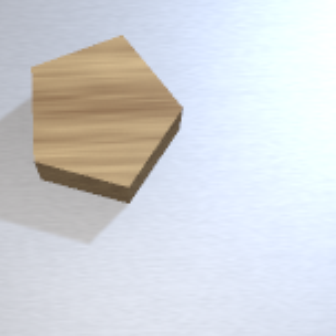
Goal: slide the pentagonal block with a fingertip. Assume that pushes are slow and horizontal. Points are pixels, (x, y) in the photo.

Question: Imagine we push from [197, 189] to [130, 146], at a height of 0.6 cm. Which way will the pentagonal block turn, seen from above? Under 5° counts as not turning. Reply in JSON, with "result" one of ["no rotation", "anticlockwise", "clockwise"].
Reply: {"result": "no rotation"}
